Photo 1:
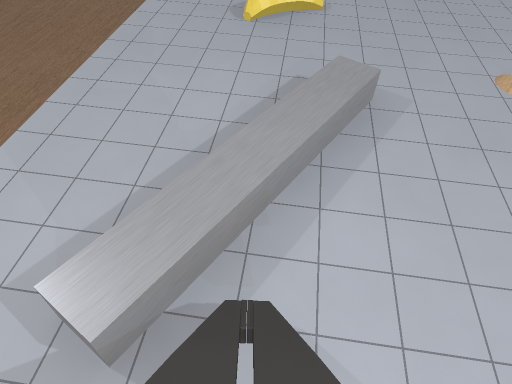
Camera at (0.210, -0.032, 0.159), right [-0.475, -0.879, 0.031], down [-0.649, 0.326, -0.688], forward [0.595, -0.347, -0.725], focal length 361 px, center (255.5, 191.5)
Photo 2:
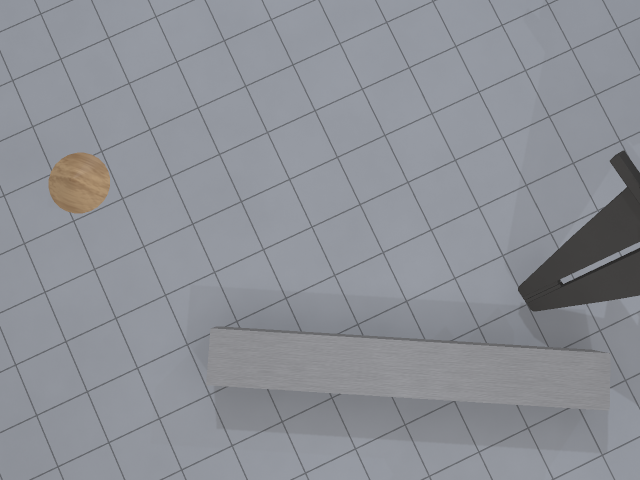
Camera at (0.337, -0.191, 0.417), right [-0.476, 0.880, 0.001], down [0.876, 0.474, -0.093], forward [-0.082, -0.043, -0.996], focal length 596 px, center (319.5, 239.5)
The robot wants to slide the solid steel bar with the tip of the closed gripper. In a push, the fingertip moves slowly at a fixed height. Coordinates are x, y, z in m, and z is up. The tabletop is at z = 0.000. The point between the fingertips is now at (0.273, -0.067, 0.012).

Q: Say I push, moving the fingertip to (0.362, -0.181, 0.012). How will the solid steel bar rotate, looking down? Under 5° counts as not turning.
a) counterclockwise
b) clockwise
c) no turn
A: c

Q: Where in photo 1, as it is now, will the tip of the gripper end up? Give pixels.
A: (333, 125)

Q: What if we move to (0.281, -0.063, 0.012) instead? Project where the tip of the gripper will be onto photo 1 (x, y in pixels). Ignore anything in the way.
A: (230, 295)

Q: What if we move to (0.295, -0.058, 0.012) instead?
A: (207, 275)

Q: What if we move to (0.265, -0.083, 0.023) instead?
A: (290, 292)

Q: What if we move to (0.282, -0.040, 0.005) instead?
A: (181, 323)

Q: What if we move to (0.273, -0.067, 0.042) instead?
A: (248, 268)
